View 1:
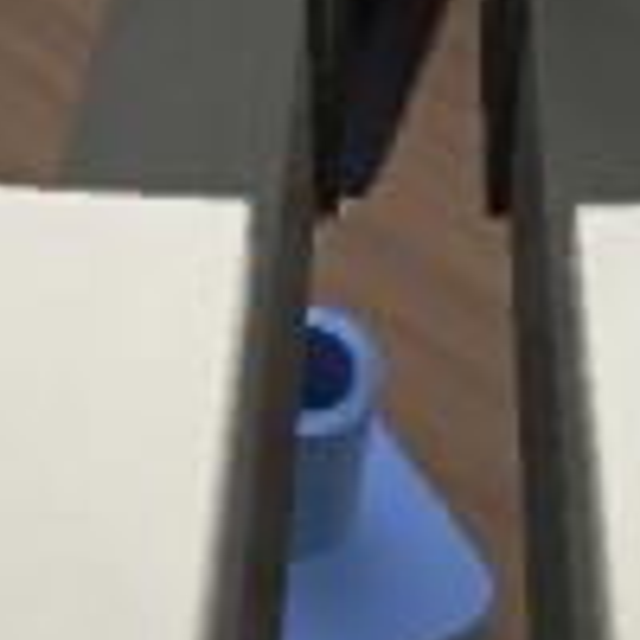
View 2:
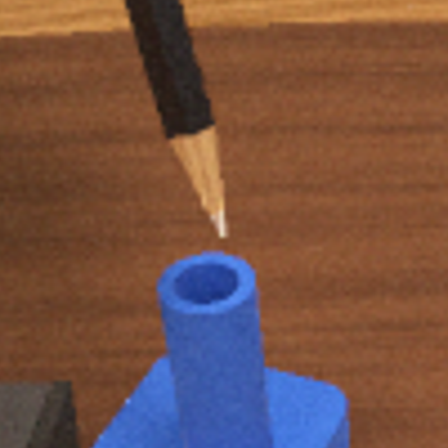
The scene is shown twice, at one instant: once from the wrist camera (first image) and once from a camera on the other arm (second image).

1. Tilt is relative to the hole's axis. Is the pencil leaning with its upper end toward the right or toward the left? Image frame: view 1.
Its upper end is leaning toward the right.
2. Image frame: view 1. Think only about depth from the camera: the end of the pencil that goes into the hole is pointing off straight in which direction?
Away from the camera
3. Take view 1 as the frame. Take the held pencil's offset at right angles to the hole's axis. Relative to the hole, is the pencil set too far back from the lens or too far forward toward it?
Too far back from the lens, 8 mm.
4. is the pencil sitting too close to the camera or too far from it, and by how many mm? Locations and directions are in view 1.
too far from the camera, 8 mm
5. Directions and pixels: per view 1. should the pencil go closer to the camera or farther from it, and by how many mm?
closer to the camera, 8 mm
